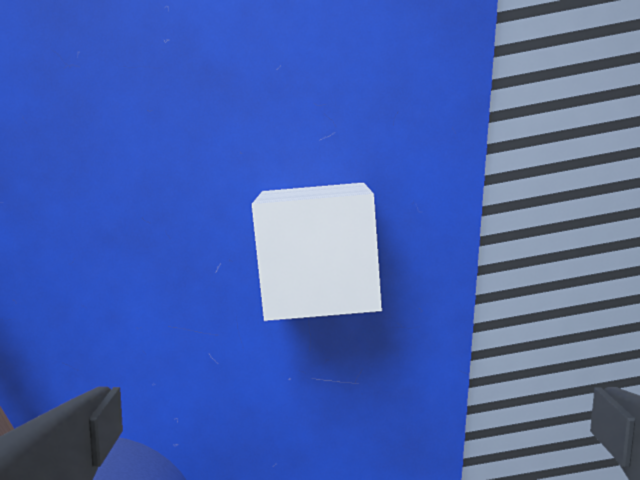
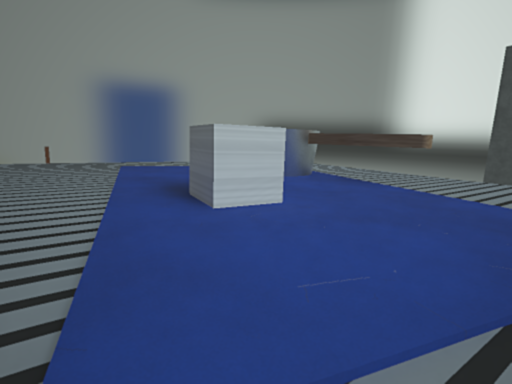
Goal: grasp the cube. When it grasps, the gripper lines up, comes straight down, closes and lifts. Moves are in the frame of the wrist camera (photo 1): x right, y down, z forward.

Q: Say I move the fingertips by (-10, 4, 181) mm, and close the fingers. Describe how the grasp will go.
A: It slips out as the fingers close.
